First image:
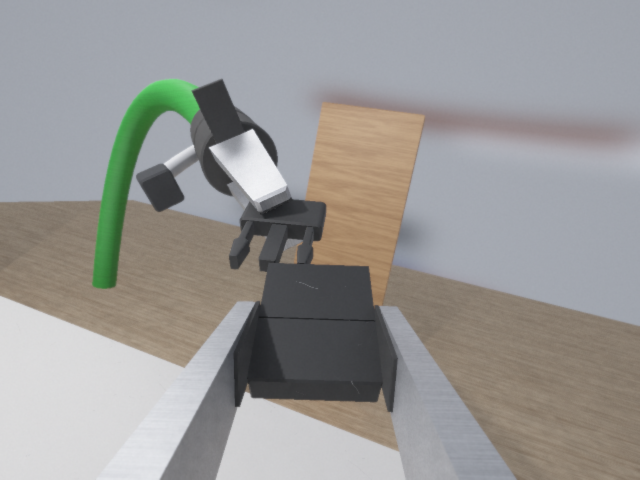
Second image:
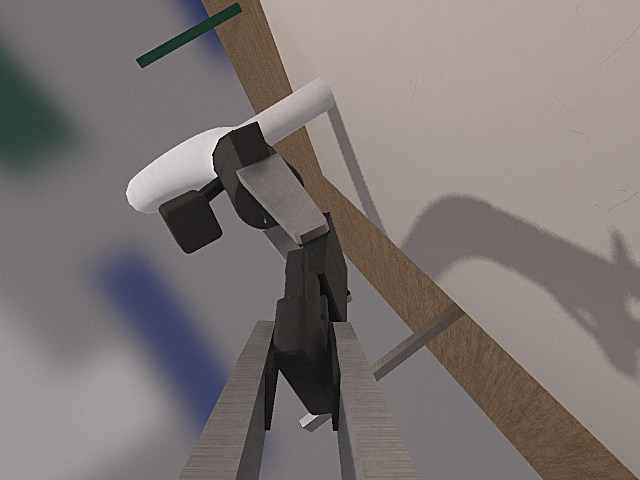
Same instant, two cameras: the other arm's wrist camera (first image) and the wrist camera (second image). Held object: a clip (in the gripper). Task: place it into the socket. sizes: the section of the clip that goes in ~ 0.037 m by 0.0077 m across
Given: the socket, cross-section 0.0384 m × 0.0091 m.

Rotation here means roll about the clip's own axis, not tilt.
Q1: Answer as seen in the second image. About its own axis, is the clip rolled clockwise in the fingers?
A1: No
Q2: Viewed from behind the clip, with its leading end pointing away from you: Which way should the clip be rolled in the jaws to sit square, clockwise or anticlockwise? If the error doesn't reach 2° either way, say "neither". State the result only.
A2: Clockwise
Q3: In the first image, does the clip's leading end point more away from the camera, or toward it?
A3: Toward
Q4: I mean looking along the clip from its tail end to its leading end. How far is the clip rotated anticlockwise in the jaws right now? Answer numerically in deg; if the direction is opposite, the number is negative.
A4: 19
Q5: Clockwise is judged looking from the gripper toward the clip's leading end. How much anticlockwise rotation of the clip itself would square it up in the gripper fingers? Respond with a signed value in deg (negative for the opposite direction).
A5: -19
